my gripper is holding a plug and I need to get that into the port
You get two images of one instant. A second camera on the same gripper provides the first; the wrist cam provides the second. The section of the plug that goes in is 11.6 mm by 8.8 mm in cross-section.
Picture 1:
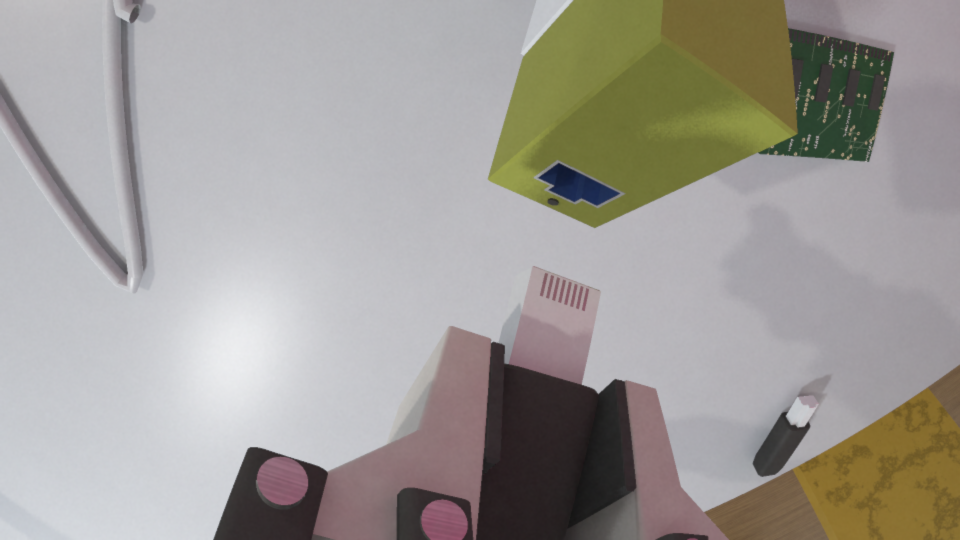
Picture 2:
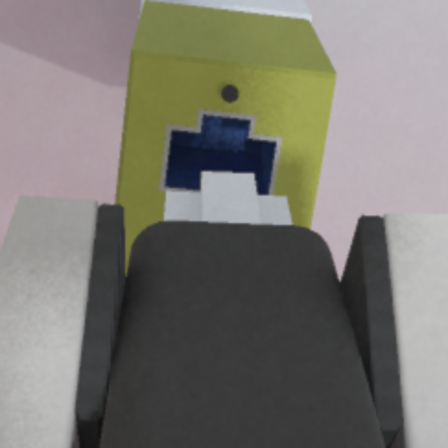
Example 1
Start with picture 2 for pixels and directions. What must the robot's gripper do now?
Twist the plug 4 degrees clockwise, as seen from its back end. Then push it straight in.
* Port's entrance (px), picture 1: [579, 185]
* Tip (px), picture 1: [558, 282]
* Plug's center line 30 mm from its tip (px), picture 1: [510, 479]
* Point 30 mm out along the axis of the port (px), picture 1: [539, 365]
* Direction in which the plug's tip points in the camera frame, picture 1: [0.25, -0.92, 0.30]
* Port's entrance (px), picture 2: [220, 164]
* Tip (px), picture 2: [224, 224]
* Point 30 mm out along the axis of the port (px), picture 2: [227, 285]
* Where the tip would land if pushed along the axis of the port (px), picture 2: [220, 163]
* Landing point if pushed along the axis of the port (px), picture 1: [578, 185]
